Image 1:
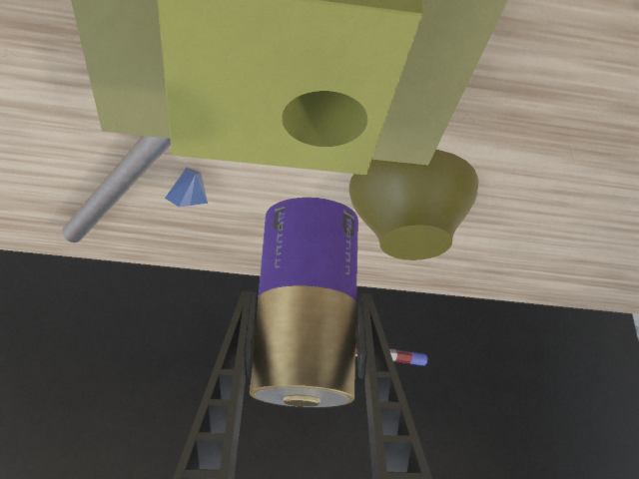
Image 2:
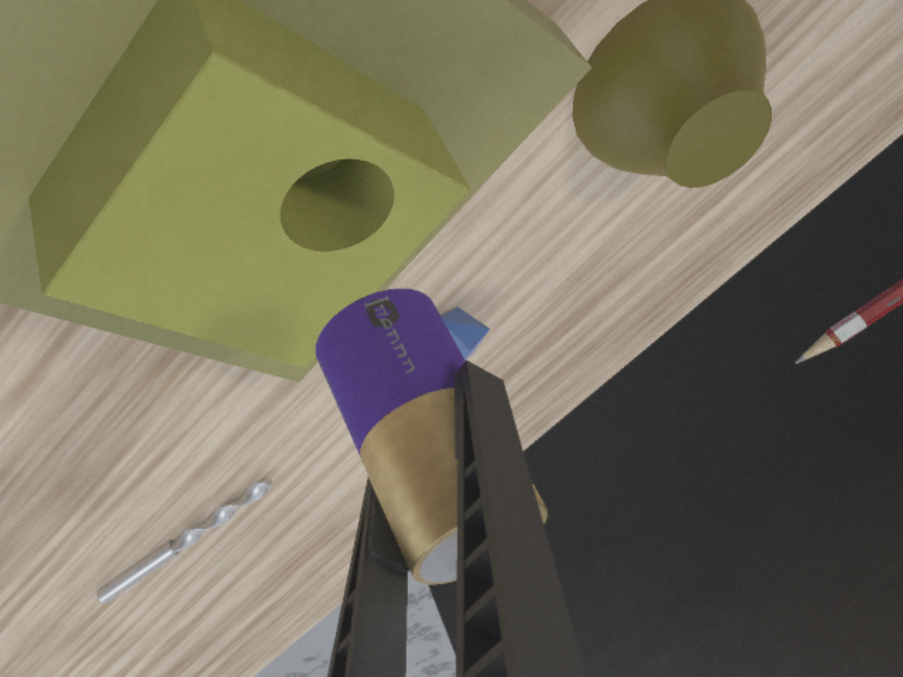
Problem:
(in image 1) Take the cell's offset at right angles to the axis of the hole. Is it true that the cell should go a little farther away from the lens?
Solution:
Yes

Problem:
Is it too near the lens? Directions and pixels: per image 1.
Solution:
Yes

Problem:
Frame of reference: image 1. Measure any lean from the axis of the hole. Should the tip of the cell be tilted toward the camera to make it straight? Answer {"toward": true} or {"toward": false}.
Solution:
{"toward": false}

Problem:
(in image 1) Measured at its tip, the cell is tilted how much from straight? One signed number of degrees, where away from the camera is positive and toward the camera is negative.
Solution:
-5°

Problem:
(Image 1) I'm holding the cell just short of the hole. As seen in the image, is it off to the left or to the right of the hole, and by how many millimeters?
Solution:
To the left, 2.9 mm

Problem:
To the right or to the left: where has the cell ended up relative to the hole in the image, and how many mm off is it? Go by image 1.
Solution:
To the left, 2.9 mm

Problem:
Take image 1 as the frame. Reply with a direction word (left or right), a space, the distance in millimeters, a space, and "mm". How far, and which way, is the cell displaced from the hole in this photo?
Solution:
left 2.9 mm
